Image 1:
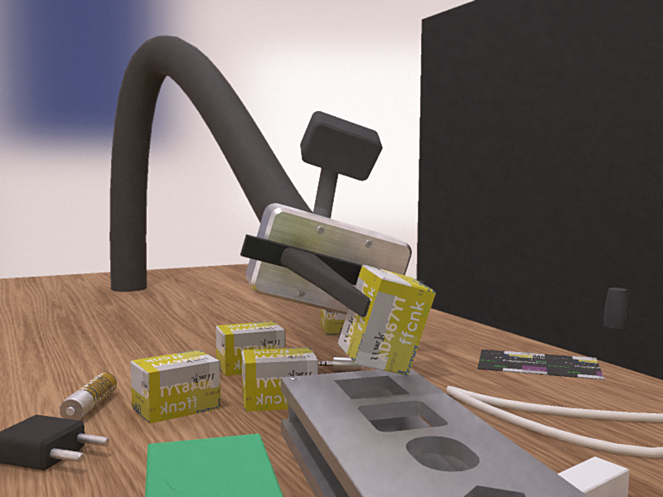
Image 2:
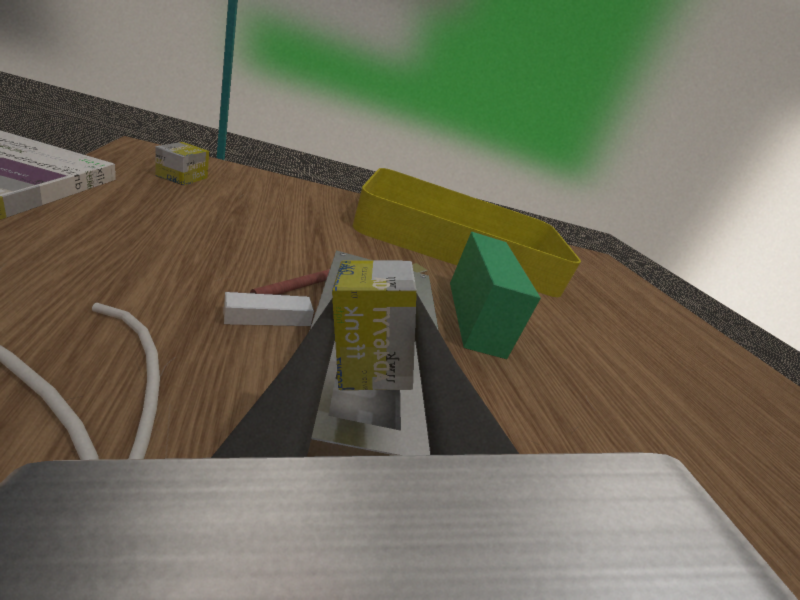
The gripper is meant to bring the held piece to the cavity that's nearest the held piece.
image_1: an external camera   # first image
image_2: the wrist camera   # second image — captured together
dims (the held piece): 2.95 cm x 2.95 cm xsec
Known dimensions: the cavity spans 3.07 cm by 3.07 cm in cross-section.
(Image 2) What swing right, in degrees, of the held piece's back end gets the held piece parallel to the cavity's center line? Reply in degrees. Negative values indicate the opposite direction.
17
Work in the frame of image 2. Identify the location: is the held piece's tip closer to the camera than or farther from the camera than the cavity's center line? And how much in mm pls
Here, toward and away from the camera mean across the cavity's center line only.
Farther, 2 mm
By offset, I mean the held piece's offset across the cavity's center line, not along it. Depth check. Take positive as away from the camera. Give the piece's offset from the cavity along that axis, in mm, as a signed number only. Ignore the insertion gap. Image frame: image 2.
+2
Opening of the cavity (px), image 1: [370, 386]
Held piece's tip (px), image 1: [371, 360]
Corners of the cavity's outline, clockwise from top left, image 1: [333, 380], [387, 375], [410, 393], [351, 399]
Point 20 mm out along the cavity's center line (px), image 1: [371, 348]
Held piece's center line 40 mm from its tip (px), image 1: [395, 285]
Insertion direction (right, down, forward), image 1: [-0.01, 0.99, 0.11]
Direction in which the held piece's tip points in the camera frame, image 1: [-0.29, 0.95, 0.10]
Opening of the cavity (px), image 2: [367, 396]
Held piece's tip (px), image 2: [376, 369]
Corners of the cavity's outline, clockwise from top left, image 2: [337, 366], [400, 380], [401, 430], [328, 415]
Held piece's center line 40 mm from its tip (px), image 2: [375, 284]
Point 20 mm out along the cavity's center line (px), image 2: [379, 362]
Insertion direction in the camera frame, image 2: [-0.29, 0.83, 0.47]
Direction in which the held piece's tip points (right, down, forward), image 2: [-0.01, 0.90, 0.43]
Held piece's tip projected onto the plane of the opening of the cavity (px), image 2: [368, 394]
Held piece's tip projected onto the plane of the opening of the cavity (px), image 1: [371, 387]
